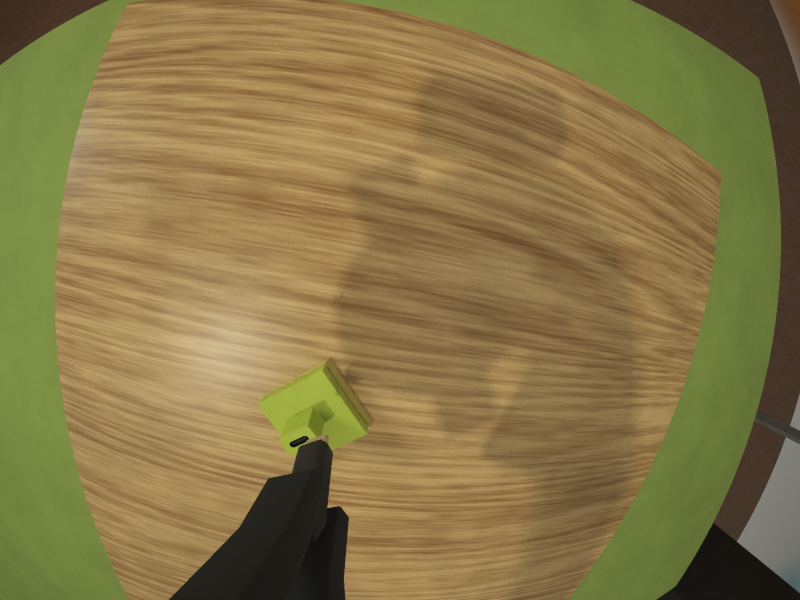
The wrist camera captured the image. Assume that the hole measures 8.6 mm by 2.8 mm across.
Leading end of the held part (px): [317, 439]
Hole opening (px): [299, 441]
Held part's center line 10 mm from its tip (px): [314, 457]
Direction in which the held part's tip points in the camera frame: [-0.10, -0.19, 0.98]
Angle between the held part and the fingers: 7°
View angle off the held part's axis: 35°
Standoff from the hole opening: 0.0101 m
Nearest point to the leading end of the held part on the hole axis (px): [294, 457]
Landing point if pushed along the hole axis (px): [321, 424]

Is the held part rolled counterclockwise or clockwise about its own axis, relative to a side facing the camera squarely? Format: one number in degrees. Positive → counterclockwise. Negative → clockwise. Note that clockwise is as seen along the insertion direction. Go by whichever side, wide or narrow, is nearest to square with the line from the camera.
36

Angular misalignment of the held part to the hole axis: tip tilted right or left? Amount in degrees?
1° left

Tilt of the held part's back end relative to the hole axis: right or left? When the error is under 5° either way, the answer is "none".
none

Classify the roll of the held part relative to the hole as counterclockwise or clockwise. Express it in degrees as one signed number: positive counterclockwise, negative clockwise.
-8

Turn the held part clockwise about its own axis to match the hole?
No

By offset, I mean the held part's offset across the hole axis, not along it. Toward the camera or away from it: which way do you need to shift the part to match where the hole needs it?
Away

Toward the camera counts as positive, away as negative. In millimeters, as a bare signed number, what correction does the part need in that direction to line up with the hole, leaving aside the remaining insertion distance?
-10.6
